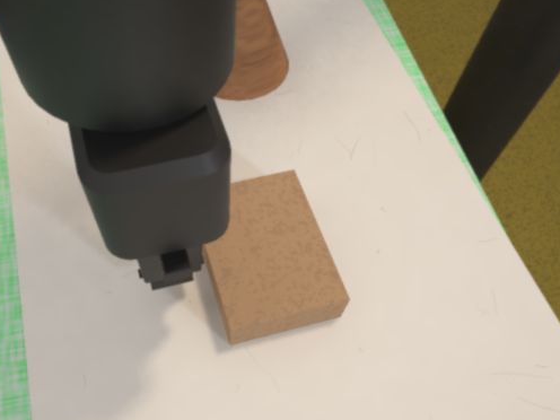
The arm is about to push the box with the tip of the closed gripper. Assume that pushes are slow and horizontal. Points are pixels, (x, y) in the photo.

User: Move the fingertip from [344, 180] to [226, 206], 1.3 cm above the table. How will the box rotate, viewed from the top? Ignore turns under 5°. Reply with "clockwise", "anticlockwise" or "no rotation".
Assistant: anticlockwise

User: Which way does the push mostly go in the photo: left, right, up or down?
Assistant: left
